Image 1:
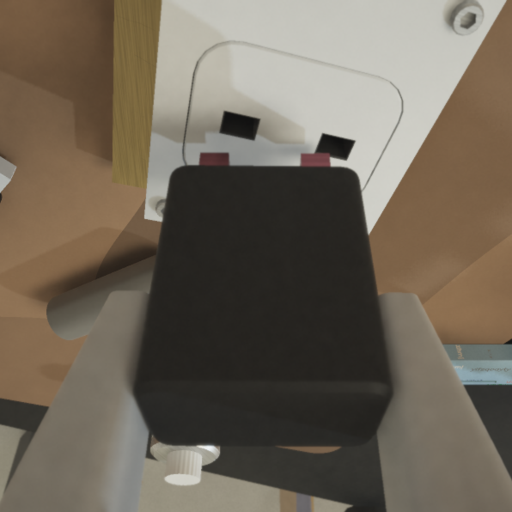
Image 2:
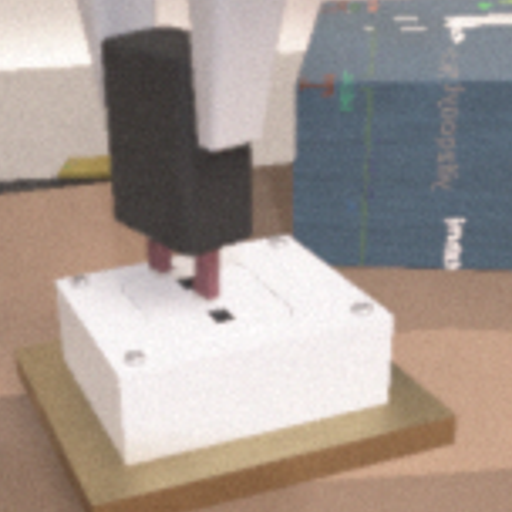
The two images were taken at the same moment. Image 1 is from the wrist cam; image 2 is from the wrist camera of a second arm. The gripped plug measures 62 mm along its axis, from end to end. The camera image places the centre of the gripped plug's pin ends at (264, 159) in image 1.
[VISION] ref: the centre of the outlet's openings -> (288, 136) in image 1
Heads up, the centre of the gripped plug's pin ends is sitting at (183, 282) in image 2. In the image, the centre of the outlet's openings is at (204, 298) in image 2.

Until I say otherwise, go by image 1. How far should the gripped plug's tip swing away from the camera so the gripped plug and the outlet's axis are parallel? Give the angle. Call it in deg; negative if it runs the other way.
0
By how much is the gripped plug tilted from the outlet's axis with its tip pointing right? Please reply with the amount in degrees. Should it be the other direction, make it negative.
0
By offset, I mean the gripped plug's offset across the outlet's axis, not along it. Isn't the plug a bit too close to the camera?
No
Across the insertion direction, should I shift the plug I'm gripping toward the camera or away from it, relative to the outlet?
I should shift it toward the camera.
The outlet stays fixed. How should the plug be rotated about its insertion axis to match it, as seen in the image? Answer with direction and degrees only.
clockwise 14 degrees
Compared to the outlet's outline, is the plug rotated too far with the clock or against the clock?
against
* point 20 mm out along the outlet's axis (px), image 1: (290, 197)
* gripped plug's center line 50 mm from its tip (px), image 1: (263, 351)
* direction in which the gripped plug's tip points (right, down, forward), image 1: [0.00, -0.81, 0.59]
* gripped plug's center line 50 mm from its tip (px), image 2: (174, 93)
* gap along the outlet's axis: 3.8 mm
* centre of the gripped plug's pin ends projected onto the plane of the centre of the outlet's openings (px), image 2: (183, 295)
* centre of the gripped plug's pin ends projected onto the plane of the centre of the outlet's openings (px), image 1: (264, 148)
